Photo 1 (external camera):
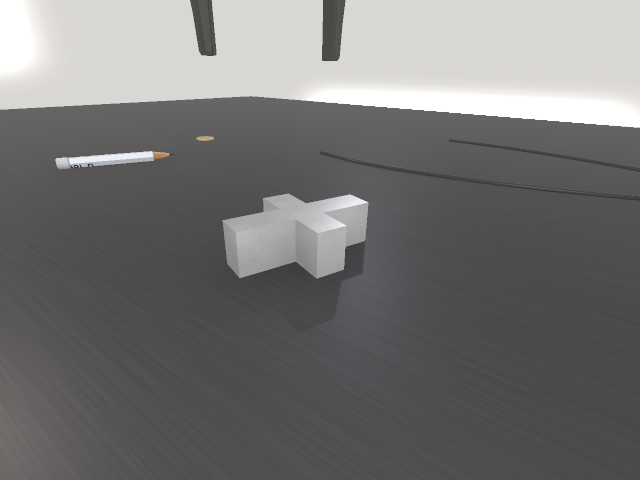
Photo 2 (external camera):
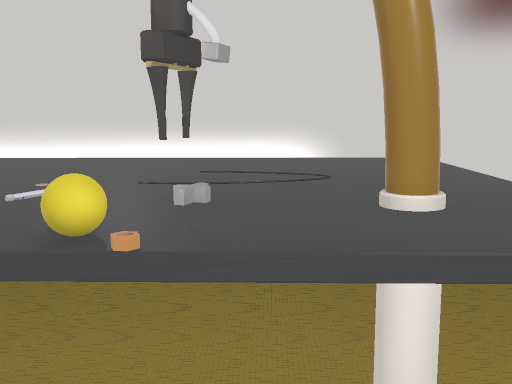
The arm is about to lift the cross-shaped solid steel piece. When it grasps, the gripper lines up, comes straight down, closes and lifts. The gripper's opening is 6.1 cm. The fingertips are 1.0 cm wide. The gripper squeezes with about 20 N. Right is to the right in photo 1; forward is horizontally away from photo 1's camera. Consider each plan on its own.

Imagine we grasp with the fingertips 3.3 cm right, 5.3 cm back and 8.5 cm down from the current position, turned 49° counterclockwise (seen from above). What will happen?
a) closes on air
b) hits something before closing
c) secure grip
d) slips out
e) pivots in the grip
b

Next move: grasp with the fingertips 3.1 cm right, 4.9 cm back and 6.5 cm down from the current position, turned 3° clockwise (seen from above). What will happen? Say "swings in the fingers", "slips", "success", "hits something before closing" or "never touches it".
never touches it

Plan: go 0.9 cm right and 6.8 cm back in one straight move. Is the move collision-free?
Yes.

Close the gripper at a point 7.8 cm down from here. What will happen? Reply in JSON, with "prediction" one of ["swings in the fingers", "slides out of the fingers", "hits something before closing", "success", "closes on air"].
{"prediction": "success"}

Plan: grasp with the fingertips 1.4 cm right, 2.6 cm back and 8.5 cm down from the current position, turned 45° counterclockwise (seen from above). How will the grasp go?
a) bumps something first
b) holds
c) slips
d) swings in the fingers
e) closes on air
b

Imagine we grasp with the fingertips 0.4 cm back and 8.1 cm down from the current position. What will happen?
It's held firmly, and lifts cleanly.

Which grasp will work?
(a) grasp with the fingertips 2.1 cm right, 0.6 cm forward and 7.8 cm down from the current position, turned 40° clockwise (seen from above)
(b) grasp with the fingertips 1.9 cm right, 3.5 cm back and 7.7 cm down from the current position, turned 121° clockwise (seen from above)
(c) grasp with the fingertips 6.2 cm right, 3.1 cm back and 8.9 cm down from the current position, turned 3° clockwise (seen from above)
(b)

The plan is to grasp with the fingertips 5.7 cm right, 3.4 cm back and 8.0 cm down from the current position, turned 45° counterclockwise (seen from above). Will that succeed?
No

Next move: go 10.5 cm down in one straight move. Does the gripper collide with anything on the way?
Yes

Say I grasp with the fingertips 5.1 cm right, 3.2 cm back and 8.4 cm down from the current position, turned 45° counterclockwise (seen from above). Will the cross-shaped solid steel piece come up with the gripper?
No

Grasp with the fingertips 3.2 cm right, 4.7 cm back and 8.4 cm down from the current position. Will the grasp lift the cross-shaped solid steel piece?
Yes.

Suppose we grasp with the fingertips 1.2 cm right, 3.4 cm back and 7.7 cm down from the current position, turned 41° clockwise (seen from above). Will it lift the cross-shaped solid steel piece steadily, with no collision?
Yes.
